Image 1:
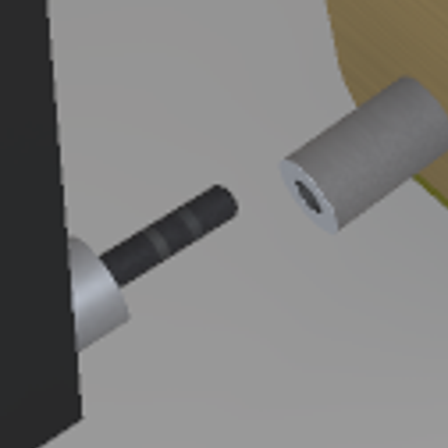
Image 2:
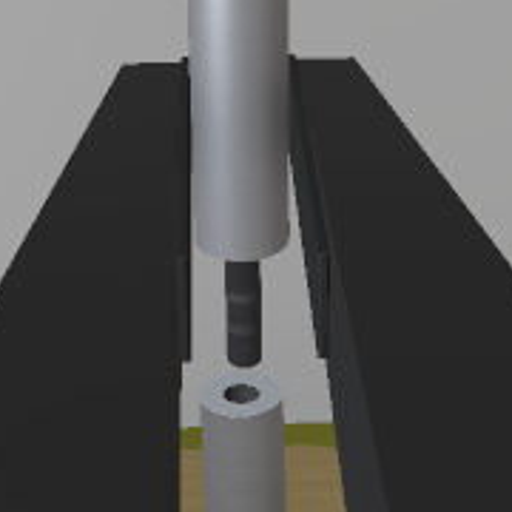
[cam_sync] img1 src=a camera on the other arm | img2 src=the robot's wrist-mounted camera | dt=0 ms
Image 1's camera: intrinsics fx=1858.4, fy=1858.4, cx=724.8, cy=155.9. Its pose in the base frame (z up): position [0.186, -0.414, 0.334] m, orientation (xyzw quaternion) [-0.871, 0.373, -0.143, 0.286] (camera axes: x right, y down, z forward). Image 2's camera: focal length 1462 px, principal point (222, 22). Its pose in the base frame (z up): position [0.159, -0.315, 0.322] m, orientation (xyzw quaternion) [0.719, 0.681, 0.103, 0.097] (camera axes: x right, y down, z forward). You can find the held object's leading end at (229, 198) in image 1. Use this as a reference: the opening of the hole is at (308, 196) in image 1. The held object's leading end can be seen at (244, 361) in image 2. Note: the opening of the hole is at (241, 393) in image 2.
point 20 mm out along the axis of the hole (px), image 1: (136, 319)
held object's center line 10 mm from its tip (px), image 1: (137, 255)
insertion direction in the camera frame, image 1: [0.69, -0.56, 0.45]
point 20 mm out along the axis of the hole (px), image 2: (235, 219)
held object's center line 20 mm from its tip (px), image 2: (241, 181)
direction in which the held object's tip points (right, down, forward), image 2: [0.02, 0.93, 0.36]
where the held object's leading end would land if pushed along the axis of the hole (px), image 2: (246, 429)
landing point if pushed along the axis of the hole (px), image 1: (295, 151)

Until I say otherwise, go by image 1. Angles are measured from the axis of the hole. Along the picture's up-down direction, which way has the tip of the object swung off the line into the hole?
Downward

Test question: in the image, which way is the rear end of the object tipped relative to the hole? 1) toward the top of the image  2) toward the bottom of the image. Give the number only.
1

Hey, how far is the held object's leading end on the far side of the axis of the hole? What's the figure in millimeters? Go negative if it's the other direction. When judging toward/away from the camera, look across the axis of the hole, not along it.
-5.5

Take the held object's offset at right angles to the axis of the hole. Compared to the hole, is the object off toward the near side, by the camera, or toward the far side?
Toward the near side, 5.5 mm.

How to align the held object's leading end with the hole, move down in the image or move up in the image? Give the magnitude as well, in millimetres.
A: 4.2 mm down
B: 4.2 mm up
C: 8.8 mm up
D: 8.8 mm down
A
